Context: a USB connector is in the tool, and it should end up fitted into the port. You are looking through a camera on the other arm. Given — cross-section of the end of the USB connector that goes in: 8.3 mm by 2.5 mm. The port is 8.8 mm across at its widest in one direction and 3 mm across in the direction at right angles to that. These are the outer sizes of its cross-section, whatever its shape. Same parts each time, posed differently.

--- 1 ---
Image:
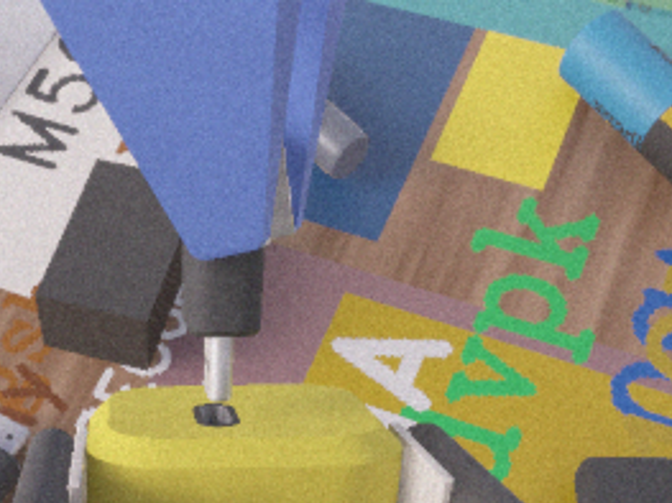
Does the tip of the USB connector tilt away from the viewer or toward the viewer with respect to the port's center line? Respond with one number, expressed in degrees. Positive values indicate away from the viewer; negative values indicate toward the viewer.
0
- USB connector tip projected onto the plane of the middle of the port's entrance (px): (216, 414)

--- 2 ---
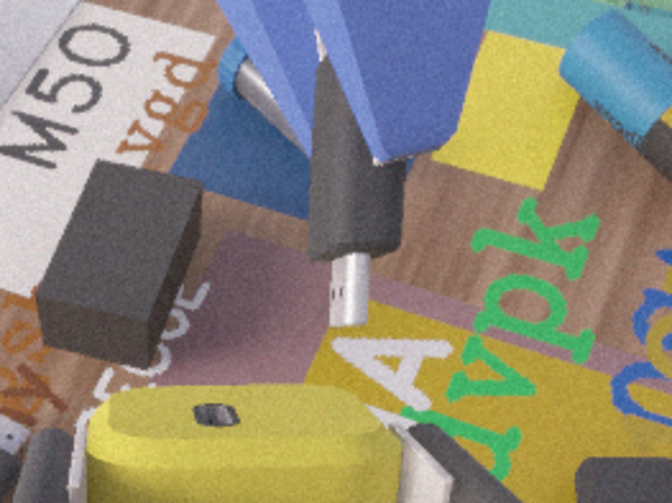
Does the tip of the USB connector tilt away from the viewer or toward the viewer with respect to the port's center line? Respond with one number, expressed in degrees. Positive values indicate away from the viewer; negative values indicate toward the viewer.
-10
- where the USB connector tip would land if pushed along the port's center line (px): (340, 411)

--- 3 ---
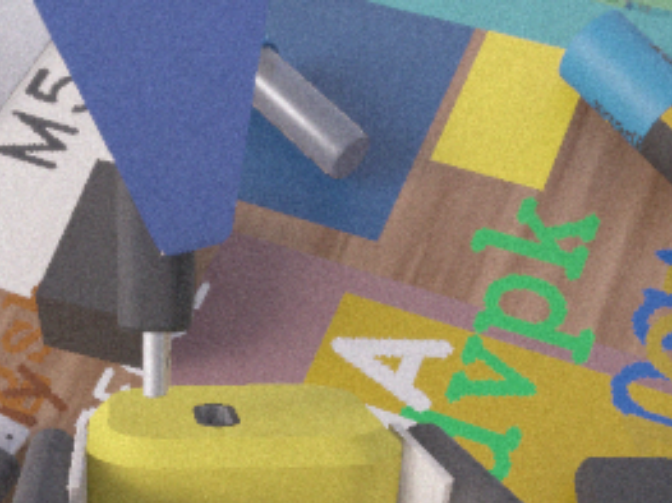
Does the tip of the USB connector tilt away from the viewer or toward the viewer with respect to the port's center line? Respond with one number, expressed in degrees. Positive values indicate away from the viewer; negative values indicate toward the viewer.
0
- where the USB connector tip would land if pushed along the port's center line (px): (157, 416)

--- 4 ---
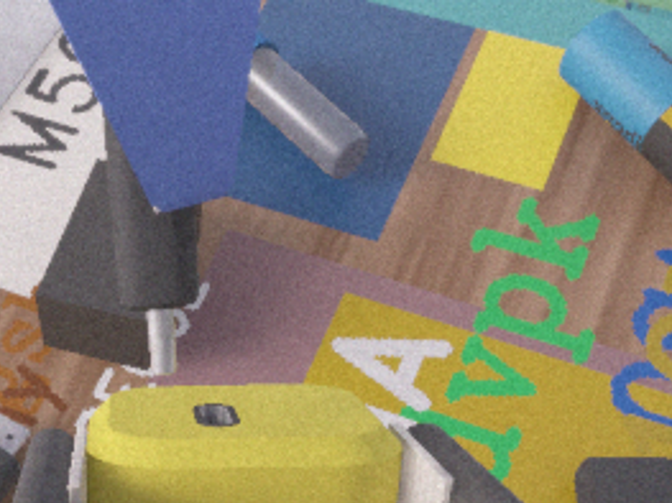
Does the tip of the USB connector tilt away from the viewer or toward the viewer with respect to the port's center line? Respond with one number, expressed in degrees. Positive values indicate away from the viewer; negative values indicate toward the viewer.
8
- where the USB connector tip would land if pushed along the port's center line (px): (162, 430)

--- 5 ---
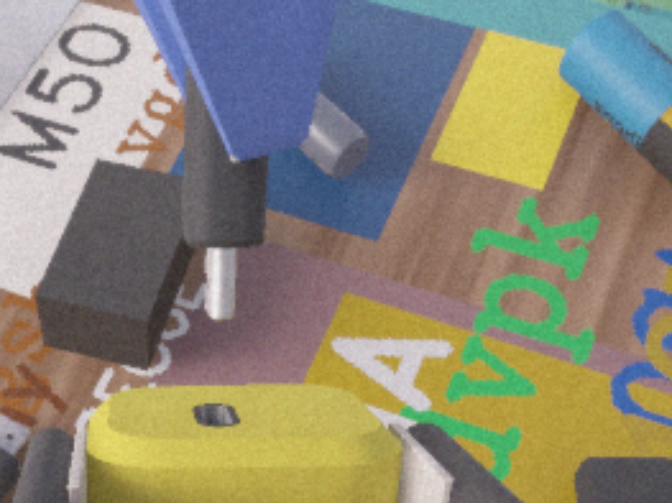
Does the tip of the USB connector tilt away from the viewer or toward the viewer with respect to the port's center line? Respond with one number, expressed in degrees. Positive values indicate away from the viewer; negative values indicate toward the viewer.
0
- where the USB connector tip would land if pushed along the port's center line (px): (215, 415)

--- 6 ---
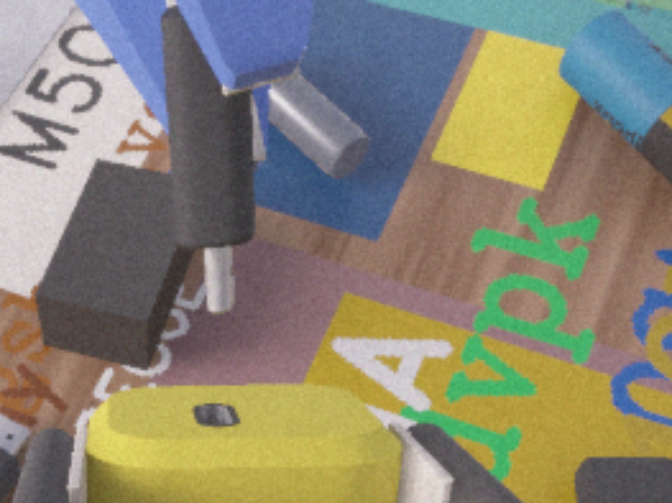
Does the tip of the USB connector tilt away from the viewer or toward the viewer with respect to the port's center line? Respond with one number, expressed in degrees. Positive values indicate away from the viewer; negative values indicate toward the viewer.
11
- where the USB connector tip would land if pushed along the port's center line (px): (217, 418)

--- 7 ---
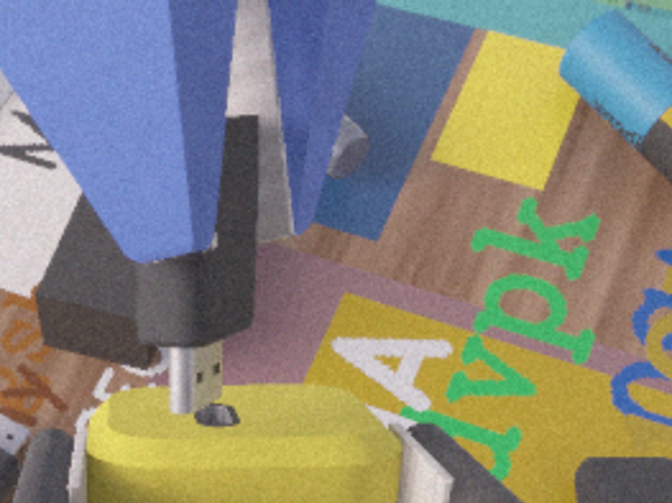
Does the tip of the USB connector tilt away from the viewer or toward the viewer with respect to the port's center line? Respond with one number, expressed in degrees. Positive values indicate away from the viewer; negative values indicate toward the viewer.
2
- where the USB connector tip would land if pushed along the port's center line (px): (195, 434)

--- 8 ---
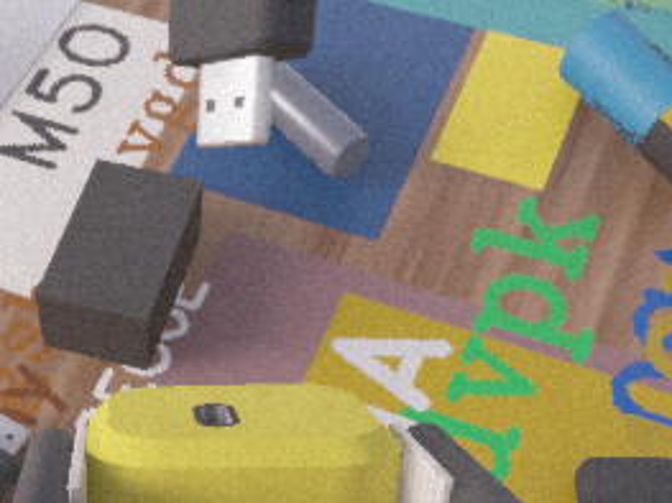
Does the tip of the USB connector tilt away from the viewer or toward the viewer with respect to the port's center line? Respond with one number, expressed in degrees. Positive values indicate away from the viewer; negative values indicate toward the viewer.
-4
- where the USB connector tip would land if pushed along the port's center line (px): (221, 423)
